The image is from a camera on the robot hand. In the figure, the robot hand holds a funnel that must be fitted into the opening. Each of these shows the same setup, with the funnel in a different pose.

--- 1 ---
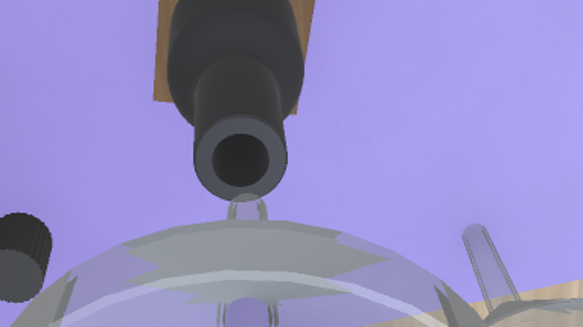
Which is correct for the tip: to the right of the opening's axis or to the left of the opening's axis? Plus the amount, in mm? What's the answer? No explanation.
Right, 0.7 mm

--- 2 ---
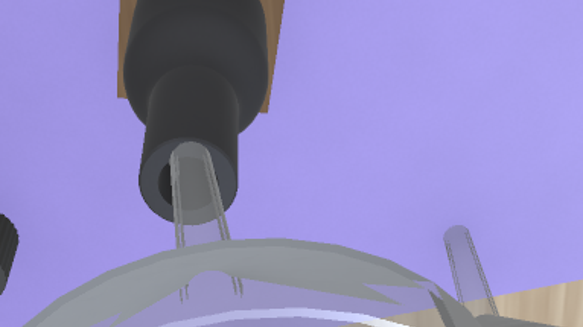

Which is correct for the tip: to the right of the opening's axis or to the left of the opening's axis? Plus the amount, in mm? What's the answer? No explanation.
Right, 0.1 mm

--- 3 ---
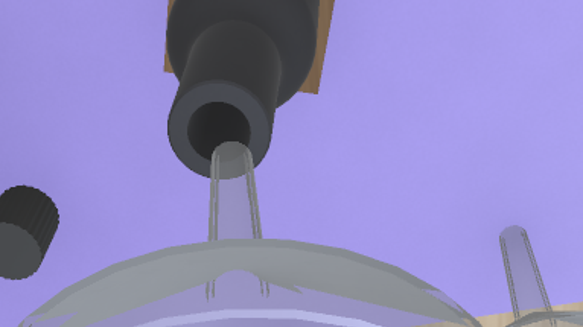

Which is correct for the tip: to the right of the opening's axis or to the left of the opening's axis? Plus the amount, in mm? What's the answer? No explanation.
Right, 3.0 mm

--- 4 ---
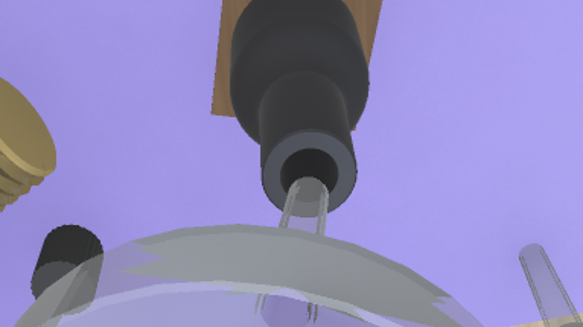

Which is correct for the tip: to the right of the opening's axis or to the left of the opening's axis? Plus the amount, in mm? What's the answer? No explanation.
Left, 0.5 mm

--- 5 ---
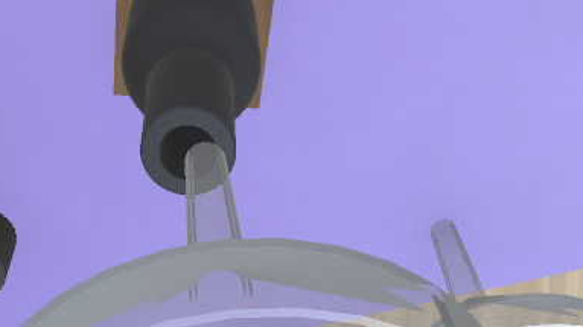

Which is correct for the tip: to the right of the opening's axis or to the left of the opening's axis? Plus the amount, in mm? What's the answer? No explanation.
Right, 2.9 mm

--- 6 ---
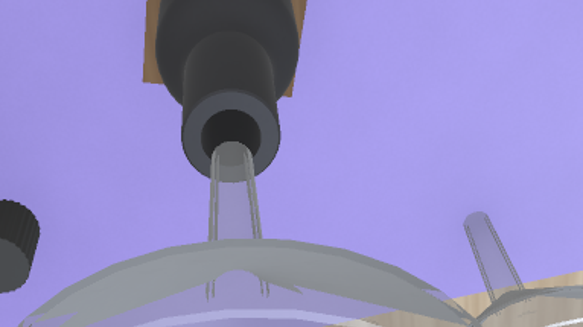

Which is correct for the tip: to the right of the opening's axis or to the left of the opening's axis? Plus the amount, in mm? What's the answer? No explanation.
0.0 mm

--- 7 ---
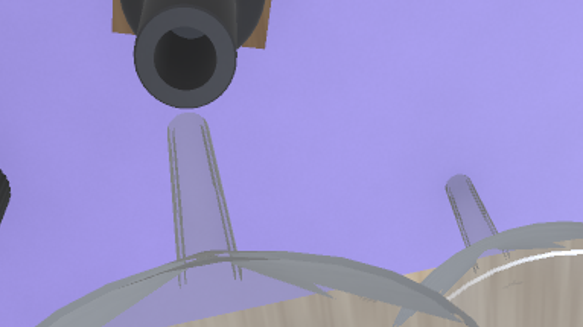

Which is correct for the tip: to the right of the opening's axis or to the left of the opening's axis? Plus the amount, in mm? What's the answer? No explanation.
Right, 1.5 mm

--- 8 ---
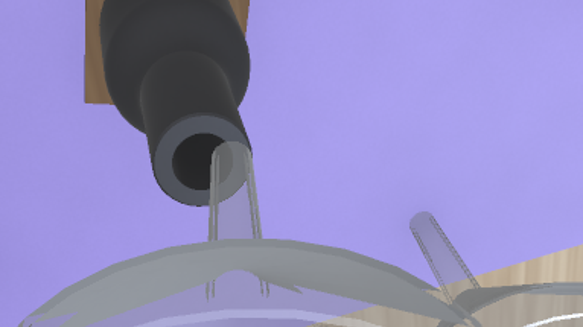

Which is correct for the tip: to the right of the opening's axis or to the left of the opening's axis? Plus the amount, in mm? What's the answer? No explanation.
Right, 4.6 mm
